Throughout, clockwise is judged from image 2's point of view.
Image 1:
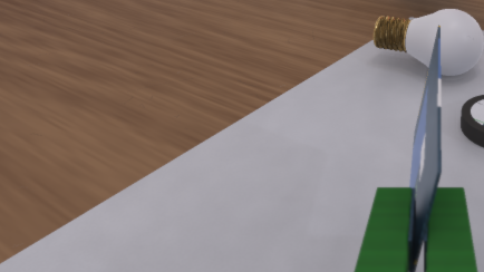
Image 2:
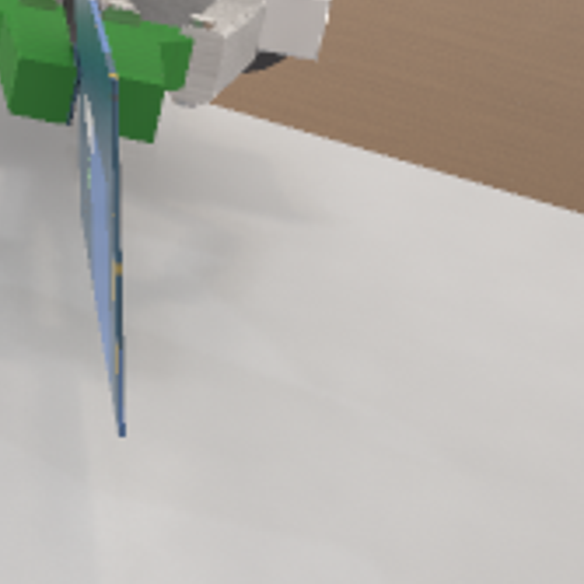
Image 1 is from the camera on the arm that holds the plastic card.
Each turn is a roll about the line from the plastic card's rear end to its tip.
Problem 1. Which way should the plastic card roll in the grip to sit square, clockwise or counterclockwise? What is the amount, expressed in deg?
clockwise, 11 deg

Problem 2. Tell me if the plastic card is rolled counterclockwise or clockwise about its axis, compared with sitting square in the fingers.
counterclockwise
